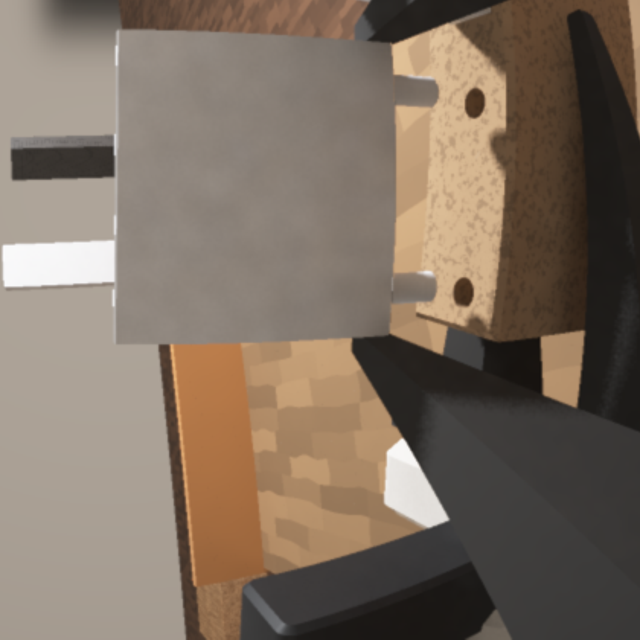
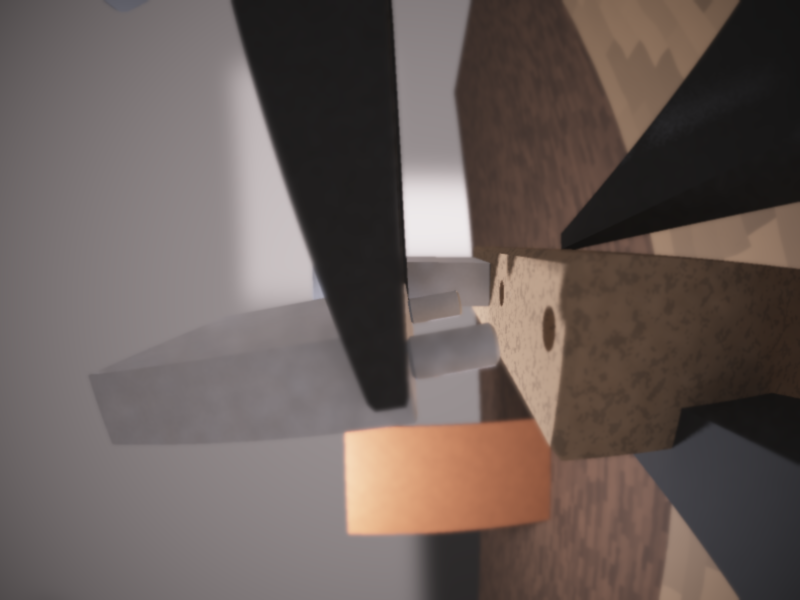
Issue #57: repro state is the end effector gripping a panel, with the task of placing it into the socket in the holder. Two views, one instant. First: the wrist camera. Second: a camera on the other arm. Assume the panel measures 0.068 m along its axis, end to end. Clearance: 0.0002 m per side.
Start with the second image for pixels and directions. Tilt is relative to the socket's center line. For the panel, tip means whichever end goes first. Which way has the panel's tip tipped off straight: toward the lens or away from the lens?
Away from the lens, by 2°.
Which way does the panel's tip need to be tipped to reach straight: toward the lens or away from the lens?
Toward the lens, by 2°.
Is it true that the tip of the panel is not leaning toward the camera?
Yes
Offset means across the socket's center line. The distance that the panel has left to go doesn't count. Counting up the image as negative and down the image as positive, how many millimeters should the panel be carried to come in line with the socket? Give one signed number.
-2.4 mm
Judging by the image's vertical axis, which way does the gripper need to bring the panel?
Up
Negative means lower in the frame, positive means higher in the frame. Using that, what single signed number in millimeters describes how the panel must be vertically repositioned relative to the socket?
+2.4 mm
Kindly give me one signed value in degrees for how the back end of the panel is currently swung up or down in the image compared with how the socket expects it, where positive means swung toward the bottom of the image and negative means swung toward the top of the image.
+11°
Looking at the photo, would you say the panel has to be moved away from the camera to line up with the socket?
No
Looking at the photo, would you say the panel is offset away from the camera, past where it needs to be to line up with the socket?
Yes
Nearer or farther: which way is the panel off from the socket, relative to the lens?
Farther
